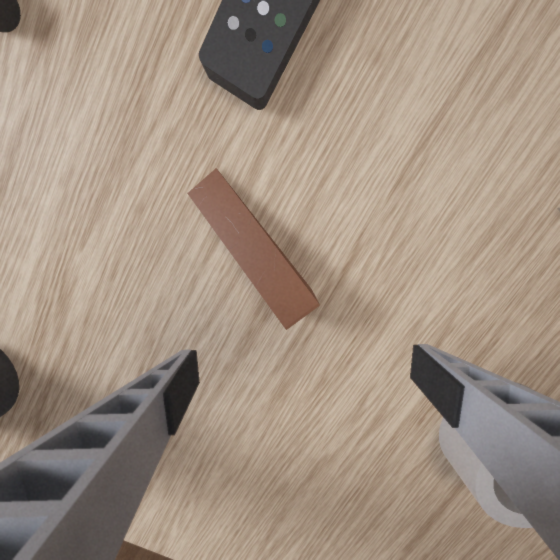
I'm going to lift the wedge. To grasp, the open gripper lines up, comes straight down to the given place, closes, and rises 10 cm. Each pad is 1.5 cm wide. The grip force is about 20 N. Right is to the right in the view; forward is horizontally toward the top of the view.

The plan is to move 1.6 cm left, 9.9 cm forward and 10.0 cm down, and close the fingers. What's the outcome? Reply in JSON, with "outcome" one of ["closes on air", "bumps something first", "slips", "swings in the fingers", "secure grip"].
{"outcome": "closes on air"}

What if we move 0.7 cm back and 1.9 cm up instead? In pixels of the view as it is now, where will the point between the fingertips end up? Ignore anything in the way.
[310, 412]

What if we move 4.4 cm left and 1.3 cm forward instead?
[192, 335]

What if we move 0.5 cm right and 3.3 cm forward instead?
[321, 282]

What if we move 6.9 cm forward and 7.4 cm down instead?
[294, 199]
